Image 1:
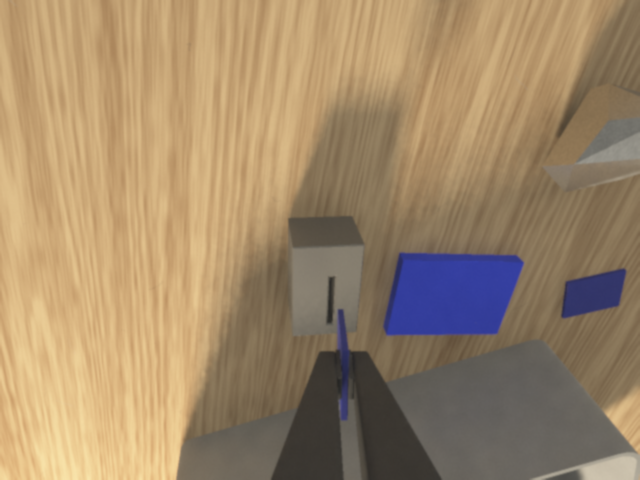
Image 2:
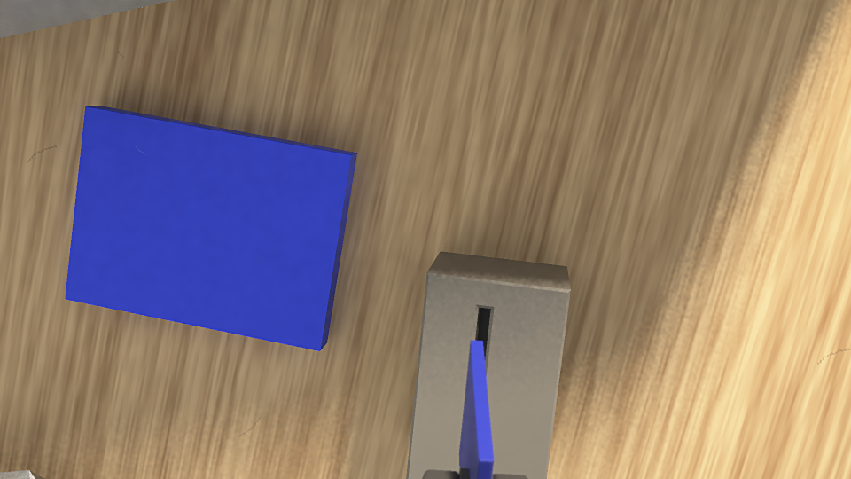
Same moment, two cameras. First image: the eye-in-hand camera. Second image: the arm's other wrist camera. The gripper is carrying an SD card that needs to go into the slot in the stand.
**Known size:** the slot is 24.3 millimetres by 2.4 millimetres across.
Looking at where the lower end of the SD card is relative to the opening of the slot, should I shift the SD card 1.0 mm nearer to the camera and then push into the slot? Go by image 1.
Not yet. Swing the SD card's rear end 4° to the right and 17° further from the camera, pivoting on its leading end. Then make that move, and slide it straight in.
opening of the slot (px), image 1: (331, 301)
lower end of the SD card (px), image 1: (340, 338)
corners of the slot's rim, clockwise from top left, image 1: (329, 277), (335, 276), (332, 324), (327, 324)
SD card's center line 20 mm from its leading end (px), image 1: (342, 366)
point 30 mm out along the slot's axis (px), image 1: (344, 352)
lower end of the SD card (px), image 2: (470, 398)
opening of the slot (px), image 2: (477, 368)
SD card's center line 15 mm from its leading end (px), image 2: (473, 452)
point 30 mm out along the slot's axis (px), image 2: (466, 420)
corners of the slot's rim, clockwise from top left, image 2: (478, 308), (490, 309), (477, 427), (465, 425)
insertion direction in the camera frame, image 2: [0.12, -0.15, 0.98]
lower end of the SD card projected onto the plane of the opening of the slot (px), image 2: (478, 363)
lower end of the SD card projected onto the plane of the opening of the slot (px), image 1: (331, 303)
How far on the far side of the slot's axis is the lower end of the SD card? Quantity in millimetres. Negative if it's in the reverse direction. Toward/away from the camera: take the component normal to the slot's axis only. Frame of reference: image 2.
-1.0
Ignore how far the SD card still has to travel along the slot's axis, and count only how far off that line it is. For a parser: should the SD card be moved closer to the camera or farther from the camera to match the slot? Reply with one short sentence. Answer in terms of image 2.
It should be moved farther from the camera.
